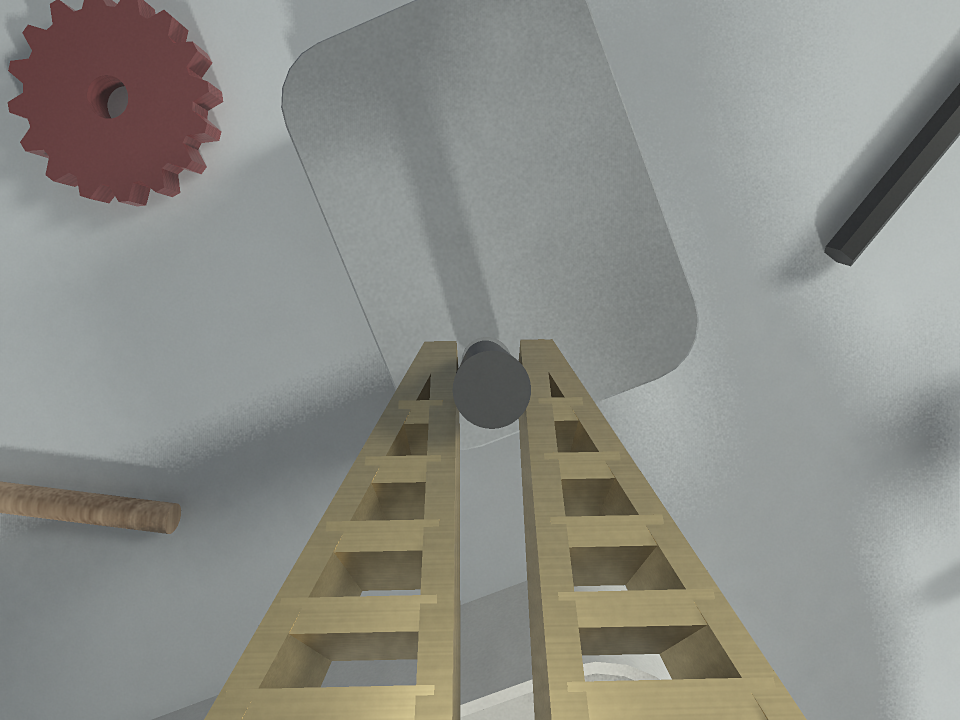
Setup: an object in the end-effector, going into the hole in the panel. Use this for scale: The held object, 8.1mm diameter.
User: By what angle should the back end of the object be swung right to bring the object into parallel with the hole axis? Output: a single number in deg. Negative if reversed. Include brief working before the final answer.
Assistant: Tip at (485, 362)
30 mm back along its center line: (488, 375)
If it were straight, that would be at (481, 387)
The difference has a component of 7.3 px right
At about 7.43 px/mm, that's 7.3 / 7.43 = 1.0 mm
Its back end leans asin(1.0 / 30) = 2° that way, so its tip points left
=> -2

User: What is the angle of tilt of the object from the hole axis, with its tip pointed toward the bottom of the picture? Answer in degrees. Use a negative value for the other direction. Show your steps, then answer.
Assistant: Tip at (485, 362)
30 mm back along its center line: (488, 375)
If it were straight, that would be at (481, 387)
The difference has a component of 12.4 px toward the top of the picture
At about 7.36 px/mm, that's 12.4 / 7.36 = 1.7 mm
Its back end leans asin(1.7 / 30) = 3° that way, so its tip points toward the bottom of the picture
=> 3

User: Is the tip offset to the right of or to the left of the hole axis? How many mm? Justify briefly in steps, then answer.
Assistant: Tip at (485, 362), hole at (486, 362)
Gap along the axis ≈ 2.9 mm
Pushed straight in, it lands at (485, 360)
Its miss has a component of 0.7 px left
Scale that way ≈ 5.26 px/mm
Offset = 0.7 / 5.26 = 0.1 mm
=> Left, 0.1 mm
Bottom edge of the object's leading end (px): (485, 384)
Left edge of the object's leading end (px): (463, 362)
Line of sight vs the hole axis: 7°
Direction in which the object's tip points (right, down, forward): [-0.01, -0.05, 1.00]
